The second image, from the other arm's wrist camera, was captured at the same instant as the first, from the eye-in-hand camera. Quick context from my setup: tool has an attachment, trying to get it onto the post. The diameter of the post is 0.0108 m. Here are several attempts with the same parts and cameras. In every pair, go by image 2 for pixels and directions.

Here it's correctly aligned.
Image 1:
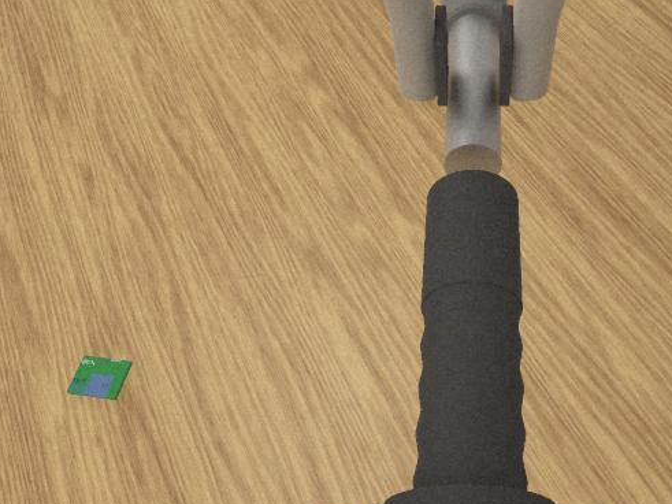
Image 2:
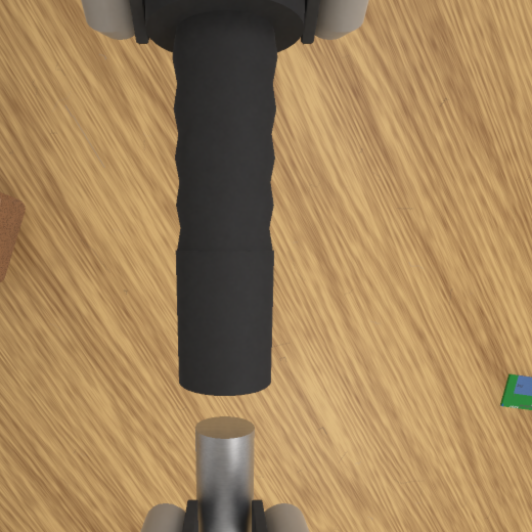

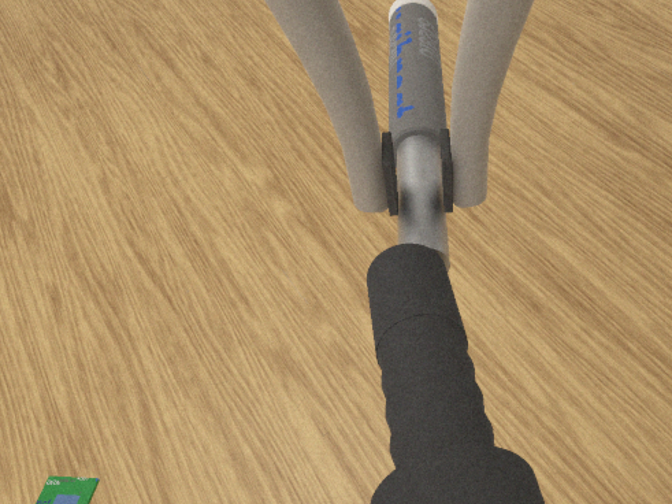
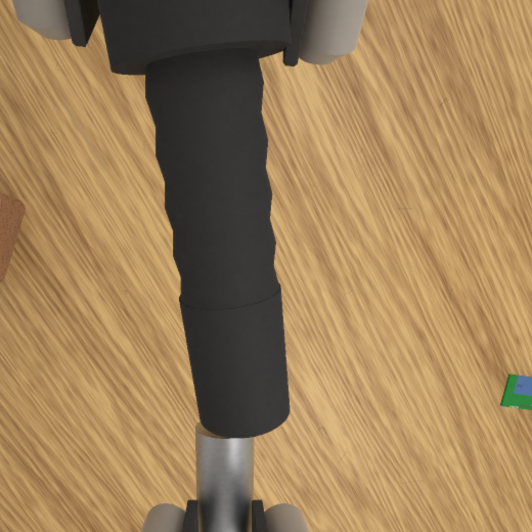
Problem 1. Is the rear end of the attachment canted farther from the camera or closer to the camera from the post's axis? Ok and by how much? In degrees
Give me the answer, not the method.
closer, 12 degrees
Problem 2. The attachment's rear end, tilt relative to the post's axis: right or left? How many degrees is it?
left, 7 degrees
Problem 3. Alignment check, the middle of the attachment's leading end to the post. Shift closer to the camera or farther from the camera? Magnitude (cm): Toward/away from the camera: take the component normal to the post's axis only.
farther, 0.02 cm
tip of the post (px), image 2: [224, 426]
